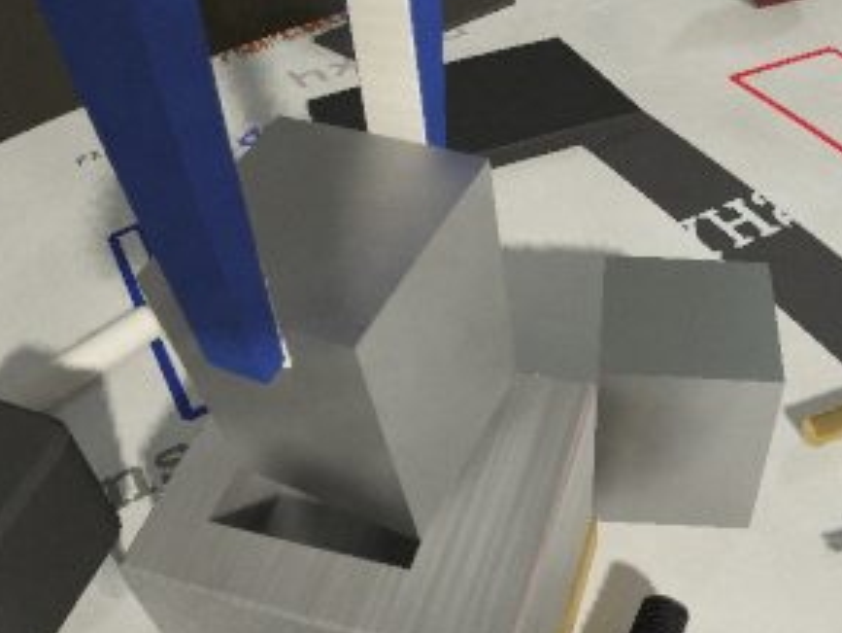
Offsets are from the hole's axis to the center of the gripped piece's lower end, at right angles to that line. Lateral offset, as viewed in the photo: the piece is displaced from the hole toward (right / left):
Right

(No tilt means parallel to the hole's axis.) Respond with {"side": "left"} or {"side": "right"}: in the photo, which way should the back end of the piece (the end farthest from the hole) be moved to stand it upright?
{"side": "right"}

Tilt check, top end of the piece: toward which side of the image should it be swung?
Right

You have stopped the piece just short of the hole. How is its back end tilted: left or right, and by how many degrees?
Left, 4°

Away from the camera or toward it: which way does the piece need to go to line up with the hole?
toward

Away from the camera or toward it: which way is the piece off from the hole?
away

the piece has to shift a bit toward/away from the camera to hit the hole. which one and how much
toward, 4 mm

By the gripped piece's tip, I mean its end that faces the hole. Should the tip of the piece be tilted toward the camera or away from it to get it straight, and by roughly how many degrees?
Toward the camera, 6°

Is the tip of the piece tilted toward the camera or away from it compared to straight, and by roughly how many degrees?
Away from the camera, 6°

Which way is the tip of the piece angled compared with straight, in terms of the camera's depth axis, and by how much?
Away from the camera, 6°

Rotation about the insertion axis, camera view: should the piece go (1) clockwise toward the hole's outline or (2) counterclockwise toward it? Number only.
2

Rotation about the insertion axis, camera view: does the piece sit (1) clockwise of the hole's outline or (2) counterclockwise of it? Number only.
1

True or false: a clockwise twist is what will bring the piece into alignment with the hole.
False
